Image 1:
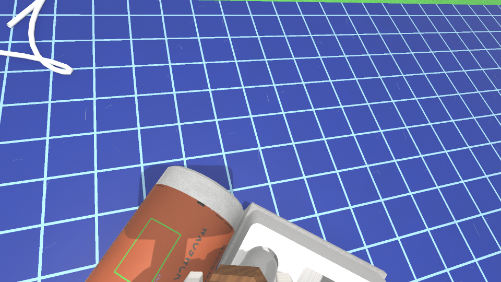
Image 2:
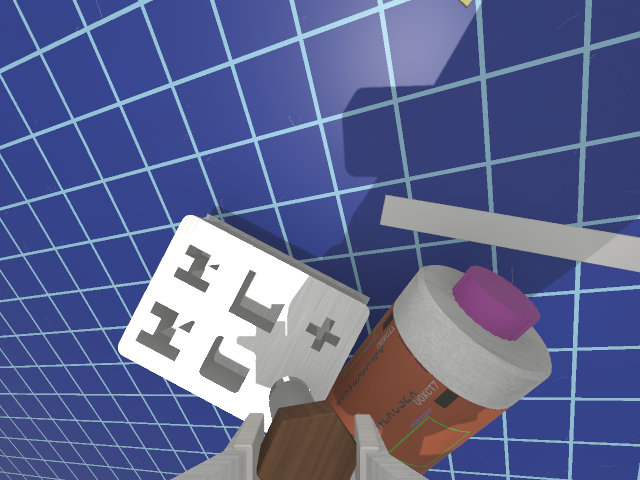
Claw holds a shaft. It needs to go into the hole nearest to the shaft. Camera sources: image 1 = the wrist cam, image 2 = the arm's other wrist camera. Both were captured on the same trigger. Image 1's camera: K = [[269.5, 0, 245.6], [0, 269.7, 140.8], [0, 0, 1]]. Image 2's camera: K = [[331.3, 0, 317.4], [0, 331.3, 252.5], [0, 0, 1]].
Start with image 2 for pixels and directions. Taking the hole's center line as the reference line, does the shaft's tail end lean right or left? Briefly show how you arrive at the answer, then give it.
Leading end at [289, 399]
30 mm back along its center line: [301, 434]
If it were straight, that would be at [281, 434]
The difference has a component of 19.9 px right
At about 2.62 px/mm, that's 19.9 / 2.62 = 7.6 mm
Its tail end leans asin(7.6 / 30) = 15° that way, so its leading end points left
Final answer: Right
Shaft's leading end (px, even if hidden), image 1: [261, 265]
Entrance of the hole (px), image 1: [261, 263]
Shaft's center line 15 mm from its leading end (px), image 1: [254, 277]
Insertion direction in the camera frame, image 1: [0.03, 0.01, 1.00]
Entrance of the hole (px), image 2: [290, 397]
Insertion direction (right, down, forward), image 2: [0.03, 0.01, 1.00]
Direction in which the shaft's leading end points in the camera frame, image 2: [-0.23, -0.01, 0.97]
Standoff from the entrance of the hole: 2.2 mm
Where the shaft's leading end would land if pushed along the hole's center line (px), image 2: [290, 397]
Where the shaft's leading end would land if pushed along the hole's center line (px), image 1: [260, 263]
